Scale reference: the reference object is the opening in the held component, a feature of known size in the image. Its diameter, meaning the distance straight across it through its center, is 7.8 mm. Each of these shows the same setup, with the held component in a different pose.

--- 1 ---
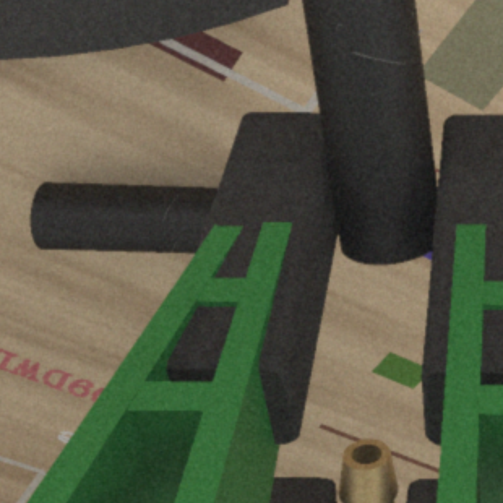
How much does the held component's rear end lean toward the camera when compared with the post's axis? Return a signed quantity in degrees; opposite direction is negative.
-4
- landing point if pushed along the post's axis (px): (400, 455)
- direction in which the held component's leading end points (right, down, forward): [0.09, 0.94, 0.34]

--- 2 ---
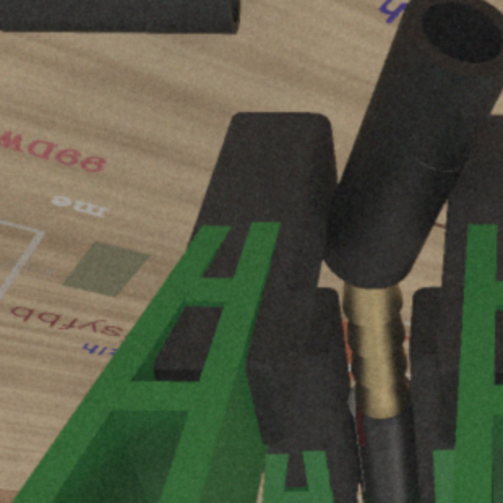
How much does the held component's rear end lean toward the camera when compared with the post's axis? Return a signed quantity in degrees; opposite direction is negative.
12
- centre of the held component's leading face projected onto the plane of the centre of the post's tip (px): (369, 271)
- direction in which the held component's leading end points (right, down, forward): [-0.34, 0.62, 0.70]

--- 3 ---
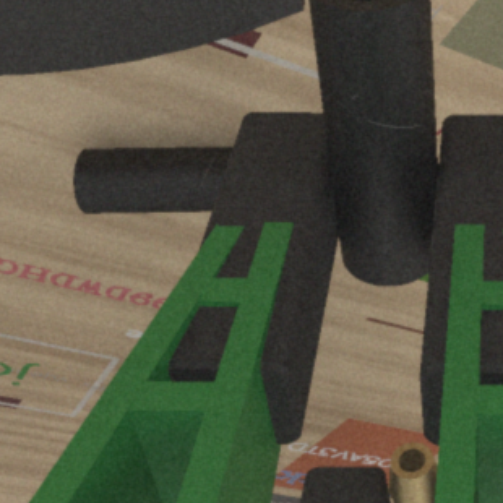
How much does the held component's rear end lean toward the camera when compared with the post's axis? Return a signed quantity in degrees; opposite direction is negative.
2
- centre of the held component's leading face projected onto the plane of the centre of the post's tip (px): (418, 442)
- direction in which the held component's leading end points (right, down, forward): [-0.01, 0.77, 0.64]

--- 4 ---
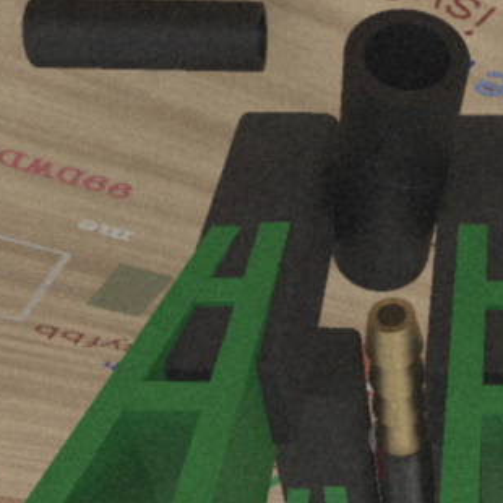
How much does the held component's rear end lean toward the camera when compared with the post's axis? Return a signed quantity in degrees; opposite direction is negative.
17
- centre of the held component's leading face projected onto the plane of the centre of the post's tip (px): (385, 302)
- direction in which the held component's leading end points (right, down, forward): [-0.17, 0.56, 0.81]

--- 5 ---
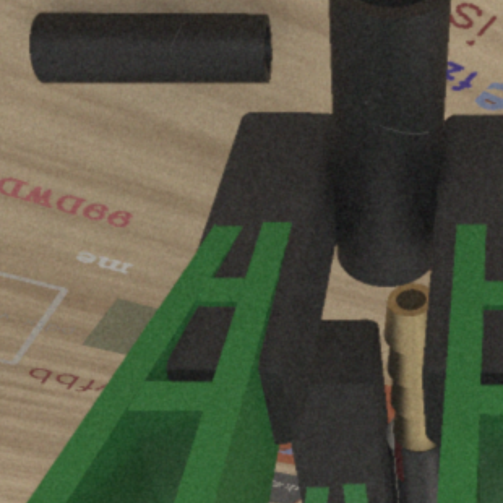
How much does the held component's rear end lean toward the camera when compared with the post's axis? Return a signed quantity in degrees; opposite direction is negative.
5
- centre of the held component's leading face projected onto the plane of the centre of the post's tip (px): (392, 309)
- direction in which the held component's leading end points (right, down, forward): [-0.08, 0.76, 0.65]

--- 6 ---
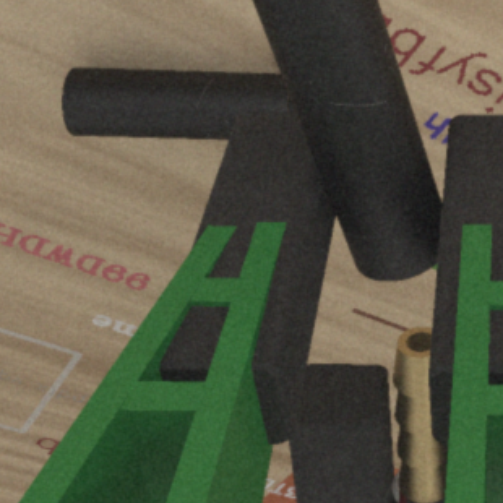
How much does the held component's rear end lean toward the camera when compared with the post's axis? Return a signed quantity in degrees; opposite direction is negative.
3
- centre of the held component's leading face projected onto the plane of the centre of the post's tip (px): (408, 350)
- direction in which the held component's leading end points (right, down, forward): [0.21, 0.81, 0.55]

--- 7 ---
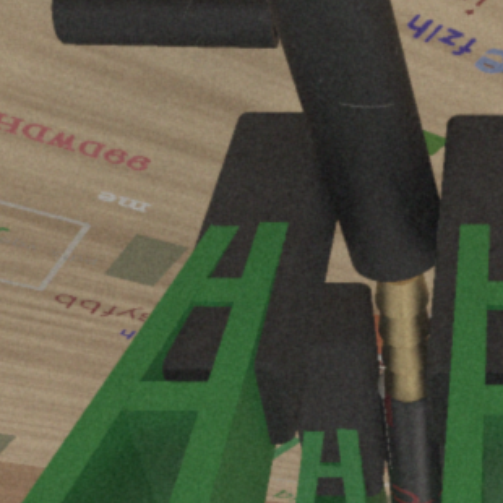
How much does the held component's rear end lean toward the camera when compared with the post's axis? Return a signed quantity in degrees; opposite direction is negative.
-8
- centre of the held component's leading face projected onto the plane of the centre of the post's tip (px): (408, 341)
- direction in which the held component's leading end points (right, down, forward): [0.16, 0.82, 0.55]

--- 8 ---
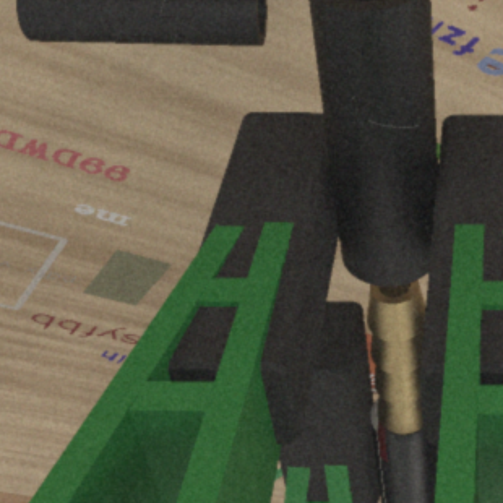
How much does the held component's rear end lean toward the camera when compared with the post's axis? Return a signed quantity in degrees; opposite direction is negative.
0
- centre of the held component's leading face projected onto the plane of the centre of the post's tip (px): (394, 285)
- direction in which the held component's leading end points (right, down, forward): [-0.01, 0.77, 0.64]
